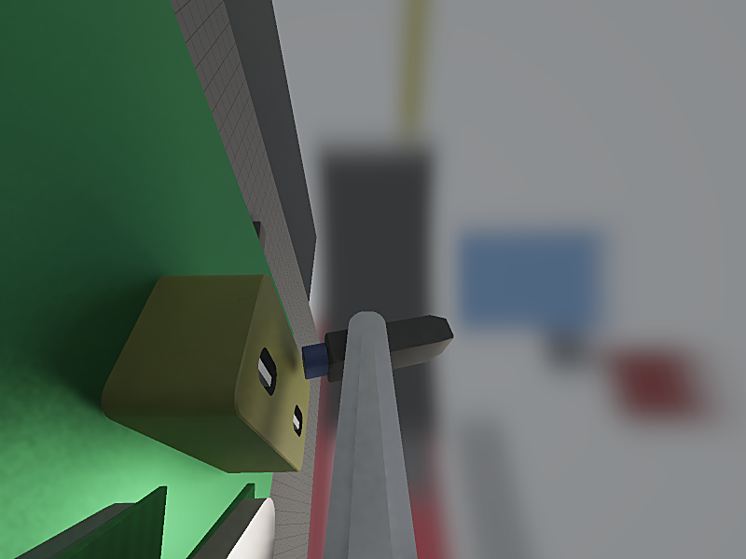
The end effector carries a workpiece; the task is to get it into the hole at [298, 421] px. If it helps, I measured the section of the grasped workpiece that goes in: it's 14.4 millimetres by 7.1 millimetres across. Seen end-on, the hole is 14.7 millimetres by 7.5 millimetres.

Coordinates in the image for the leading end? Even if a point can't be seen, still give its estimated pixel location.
[303, 363]

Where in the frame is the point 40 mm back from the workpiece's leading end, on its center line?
[423, 340]

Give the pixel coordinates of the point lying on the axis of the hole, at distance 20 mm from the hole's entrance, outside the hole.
[361, 419]

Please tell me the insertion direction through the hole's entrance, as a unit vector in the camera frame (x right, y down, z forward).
[-1.00, 0.01, -0.01]

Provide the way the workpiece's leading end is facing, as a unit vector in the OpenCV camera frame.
[-0.95, 0.13, -0.27]

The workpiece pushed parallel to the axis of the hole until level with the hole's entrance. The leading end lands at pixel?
[294, 363]

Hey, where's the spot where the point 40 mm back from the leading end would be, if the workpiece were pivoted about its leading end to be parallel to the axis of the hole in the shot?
[434, 361]

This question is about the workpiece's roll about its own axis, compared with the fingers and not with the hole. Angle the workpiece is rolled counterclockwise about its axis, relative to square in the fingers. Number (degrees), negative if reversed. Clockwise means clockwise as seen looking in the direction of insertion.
13.1

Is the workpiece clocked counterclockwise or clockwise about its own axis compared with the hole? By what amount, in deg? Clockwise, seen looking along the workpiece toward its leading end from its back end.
Counterclockwise, 3.4 degrees

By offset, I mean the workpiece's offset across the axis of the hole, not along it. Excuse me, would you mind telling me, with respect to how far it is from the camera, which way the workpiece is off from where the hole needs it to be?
Too near the camera

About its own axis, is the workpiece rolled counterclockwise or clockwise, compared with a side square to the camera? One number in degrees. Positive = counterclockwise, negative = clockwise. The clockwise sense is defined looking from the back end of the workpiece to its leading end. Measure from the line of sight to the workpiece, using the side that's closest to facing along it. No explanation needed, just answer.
-21.9

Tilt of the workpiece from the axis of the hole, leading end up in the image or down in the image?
Down

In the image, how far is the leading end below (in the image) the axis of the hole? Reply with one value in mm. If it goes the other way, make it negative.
-16.9

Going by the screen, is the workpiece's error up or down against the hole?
The error is up on the screen.

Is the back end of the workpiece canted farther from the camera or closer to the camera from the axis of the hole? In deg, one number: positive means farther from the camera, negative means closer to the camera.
12.3
